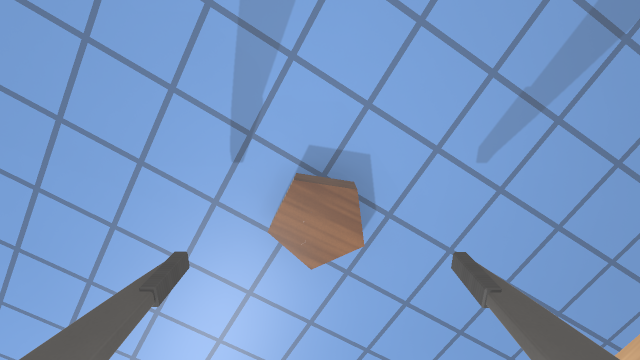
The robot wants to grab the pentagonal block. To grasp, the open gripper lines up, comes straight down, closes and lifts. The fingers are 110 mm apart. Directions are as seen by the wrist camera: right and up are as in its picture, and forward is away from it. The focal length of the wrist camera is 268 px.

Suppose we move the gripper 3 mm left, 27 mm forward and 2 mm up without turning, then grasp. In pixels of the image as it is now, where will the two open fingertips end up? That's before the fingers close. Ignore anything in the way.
[208, 240] and [420, 241]

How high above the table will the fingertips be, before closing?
8 mm

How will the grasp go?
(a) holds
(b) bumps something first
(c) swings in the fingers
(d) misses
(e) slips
a

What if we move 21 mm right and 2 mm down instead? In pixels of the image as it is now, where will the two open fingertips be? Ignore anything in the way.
[239, 264] and [501, 264]

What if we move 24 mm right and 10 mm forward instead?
[252, 252] and [493, 253]

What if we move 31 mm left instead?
[116, 259] and [378, 260]

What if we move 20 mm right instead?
[236, 259] and [499, 260]
